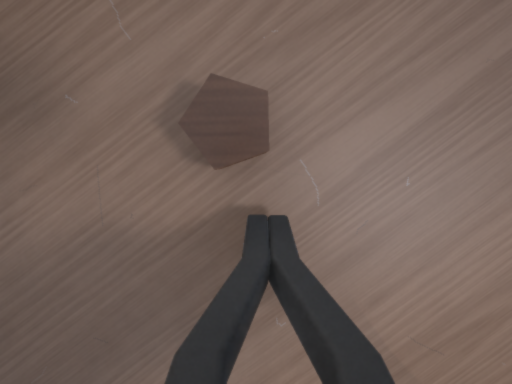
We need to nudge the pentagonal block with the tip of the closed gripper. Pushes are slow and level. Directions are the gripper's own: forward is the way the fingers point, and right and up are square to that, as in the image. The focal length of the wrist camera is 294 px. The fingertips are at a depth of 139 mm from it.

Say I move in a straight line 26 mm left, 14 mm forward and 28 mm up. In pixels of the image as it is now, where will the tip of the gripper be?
(212, 160)

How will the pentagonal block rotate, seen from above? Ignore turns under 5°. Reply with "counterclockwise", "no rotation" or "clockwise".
clockwise

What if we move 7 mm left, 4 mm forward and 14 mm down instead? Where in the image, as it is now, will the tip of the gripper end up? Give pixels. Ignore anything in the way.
(250, 244)

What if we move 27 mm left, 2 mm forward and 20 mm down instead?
(212, 255)
